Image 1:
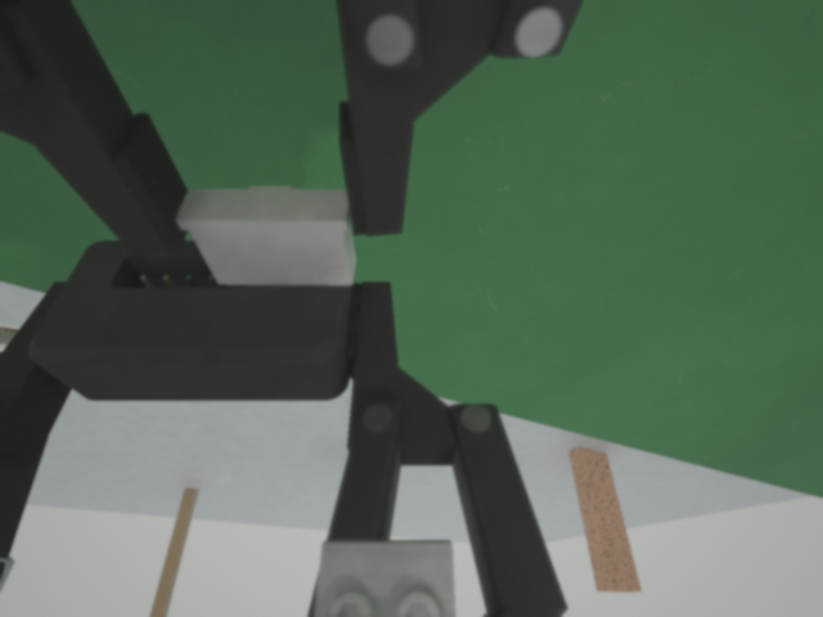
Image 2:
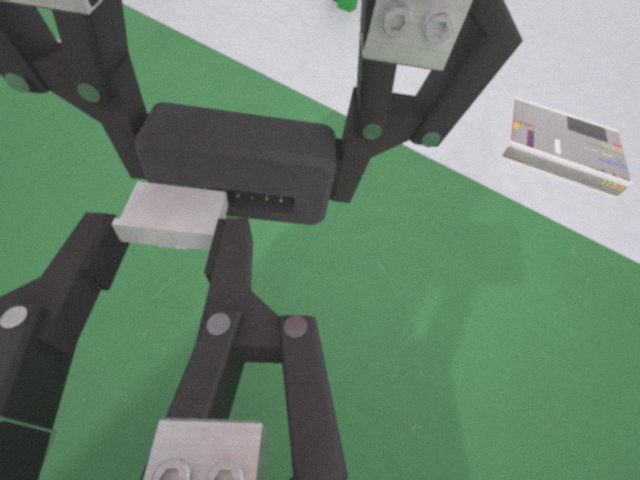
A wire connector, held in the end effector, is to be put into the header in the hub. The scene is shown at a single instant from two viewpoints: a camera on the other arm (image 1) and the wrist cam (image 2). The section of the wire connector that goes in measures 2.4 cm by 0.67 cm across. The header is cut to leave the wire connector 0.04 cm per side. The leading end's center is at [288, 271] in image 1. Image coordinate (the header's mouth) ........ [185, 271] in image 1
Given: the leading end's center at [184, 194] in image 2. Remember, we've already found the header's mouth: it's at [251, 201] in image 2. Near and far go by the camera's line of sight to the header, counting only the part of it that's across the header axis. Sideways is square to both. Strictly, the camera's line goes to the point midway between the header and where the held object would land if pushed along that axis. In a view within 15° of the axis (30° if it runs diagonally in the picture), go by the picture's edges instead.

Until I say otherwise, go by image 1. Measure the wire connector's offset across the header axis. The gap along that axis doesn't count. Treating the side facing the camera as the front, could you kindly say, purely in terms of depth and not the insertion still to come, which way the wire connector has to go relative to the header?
Toward the back
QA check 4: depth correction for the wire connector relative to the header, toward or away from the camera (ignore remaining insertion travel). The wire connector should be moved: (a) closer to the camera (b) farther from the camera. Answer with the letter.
b
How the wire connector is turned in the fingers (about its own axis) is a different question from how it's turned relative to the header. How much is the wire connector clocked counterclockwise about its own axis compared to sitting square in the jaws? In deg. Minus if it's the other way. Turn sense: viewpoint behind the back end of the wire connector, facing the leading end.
-7
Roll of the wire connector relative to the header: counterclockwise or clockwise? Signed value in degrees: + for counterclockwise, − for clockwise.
0
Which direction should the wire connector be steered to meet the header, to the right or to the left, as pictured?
It should be steered to the left.
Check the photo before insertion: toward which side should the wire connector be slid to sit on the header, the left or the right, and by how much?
The left, 16.0 mm
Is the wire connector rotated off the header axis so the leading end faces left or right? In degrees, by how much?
0°
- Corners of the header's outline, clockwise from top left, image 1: [124, 256], [257, 256], [249, 288], [108, 288]
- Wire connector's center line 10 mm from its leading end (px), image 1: [274, 231]
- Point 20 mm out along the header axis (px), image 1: [128, 182]
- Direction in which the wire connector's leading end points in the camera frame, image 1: [0.00, 0.59, 0.81]
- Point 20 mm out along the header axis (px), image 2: [240, 259]
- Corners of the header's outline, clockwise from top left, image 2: [205, 187], [295, 197], [293, 214], [209, 205]
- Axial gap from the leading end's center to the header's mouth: 0.2 mm
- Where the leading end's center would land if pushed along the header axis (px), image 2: [184, 193]
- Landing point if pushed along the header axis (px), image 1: [288, 271]
